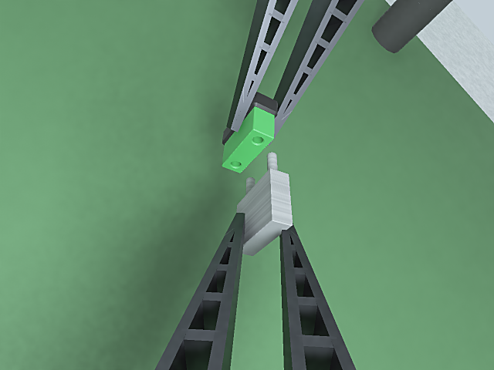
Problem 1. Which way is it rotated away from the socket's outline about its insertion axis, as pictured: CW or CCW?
CCW

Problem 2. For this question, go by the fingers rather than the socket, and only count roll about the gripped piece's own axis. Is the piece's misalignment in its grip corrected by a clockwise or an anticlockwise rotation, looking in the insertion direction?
Anticlockwise

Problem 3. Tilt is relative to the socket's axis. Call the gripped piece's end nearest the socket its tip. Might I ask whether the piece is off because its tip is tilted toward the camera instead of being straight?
No

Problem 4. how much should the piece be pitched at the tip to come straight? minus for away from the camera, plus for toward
+2°

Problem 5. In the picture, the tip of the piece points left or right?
left

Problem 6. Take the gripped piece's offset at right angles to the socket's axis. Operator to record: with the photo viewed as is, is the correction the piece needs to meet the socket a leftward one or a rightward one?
Leftward

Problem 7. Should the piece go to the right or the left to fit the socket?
It should go to the left.

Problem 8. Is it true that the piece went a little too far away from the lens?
Yes
